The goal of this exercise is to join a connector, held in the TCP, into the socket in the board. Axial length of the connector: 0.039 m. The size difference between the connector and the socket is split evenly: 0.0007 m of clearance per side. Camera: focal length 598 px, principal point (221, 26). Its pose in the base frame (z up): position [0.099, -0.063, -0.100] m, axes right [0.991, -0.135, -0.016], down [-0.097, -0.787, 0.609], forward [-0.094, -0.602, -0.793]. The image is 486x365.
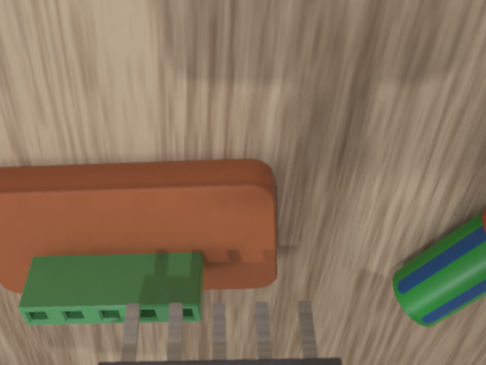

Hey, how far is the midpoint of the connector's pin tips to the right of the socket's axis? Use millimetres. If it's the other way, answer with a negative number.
21
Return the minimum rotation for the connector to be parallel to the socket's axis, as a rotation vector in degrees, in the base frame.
[-2, -2, 0]
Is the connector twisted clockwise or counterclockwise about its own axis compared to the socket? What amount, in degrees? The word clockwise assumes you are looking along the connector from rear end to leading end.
4.2° clockwise
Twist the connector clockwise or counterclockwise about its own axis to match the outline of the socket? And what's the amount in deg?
4.2° counterclockwise
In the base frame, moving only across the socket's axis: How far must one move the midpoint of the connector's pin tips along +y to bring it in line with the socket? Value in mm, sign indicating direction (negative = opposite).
-15
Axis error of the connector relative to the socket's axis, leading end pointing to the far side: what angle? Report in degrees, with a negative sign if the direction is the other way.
-1.4
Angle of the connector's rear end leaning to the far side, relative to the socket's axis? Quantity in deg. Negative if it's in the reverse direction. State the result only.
1.4
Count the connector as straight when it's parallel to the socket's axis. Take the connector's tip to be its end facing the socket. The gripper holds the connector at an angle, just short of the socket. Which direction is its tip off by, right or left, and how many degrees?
Left, 2.1 degrees
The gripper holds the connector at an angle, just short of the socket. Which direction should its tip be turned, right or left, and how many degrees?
Right, 2.1 degrees
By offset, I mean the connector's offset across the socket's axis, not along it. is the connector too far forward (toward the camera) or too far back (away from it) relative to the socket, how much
too far forward, 21 mm
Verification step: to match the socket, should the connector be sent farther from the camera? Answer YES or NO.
YES
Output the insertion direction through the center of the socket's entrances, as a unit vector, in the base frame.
[0.00, 0.00, -1.00]
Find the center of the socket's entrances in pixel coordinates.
(110, 315)
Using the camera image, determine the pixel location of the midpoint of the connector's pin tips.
(218, 305)
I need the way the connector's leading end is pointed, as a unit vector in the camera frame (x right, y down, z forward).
[-0.02, -0.63, 0.77]
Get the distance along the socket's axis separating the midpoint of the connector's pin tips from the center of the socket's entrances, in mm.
7
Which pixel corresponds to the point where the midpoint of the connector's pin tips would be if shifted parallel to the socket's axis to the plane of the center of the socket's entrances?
(219, 271)
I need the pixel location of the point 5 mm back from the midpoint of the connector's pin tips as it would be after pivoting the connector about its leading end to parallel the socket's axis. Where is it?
(218, 332)
